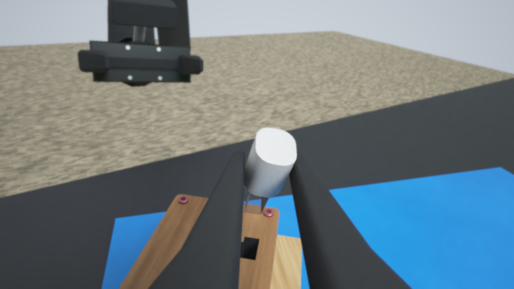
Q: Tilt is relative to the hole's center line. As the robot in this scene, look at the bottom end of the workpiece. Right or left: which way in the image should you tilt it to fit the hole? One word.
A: right
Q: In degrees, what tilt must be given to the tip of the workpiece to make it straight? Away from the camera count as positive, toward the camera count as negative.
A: -17°
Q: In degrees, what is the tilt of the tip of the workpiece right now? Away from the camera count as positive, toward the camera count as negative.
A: +17°
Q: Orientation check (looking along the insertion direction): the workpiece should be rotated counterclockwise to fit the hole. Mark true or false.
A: False
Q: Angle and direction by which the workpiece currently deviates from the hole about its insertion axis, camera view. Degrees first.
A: 10° counterclockwise
